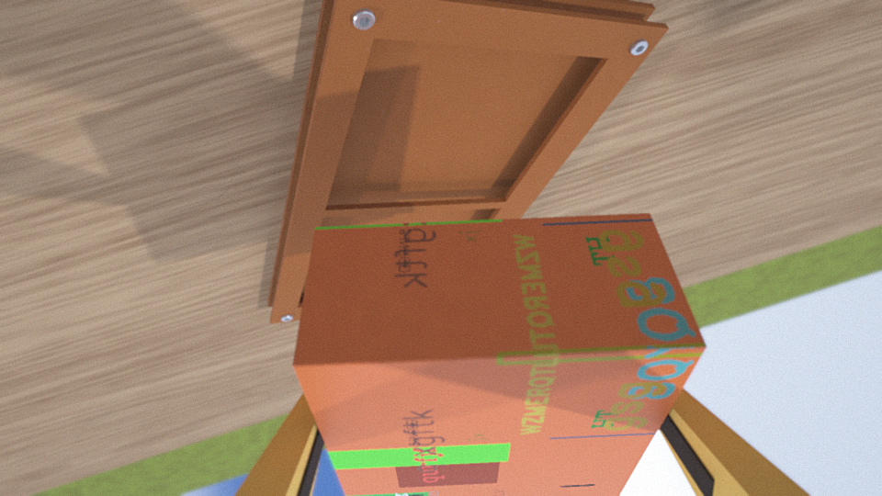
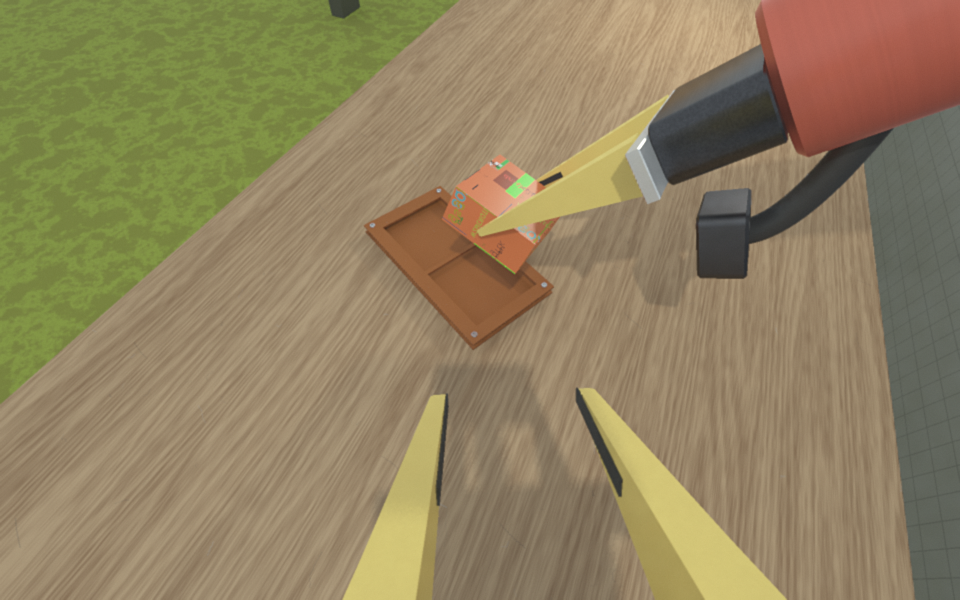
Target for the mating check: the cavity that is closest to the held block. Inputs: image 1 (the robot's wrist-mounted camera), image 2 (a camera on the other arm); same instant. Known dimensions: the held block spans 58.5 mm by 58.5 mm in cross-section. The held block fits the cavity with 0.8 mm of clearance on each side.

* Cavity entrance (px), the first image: [456, 140]
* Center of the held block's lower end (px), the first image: [478, 318]
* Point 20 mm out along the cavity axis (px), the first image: [479, 202]
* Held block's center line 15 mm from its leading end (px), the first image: [484, 381]
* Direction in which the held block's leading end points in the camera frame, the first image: [-0.04, -0.73, 0.68]
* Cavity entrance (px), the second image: [481, 279]
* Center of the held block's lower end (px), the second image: [498, 226]
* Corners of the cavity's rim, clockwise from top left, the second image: [427, 274], [486, 238], [537, 283], [476, 326]
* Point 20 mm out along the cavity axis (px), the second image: [482, 262]
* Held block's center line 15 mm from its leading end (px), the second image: [507, 210]
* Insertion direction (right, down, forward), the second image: [-0.02, 0.57, 0.82]
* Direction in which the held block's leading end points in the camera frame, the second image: [-0.37, 0.58, 0.73]
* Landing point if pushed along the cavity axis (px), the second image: [494, 272]
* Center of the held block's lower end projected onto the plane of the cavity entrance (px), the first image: [416, 136]
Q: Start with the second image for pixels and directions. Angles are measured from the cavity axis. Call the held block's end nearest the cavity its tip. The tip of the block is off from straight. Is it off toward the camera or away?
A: toward
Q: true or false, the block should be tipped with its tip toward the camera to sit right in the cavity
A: false
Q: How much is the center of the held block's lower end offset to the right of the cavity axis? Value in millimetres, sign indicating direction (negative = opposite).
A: +9
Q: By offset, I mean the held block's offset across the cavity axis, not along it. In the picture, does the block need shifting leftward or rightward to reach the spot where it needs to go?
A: It needs shifting leftward.
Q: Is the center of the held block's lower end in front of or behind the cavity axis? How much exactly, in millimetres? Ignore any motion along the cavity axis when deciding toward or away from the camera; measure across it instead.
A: 7 mm behind
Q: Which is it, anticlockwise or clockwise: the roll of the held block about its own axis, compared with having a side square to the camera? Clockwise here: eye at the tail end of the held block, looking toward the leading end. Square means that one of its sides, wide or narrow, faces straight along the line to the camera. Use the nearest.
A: Clockwise
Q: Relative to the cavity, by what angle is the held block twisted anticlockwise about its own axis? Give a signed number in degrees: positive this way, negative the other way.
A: +19
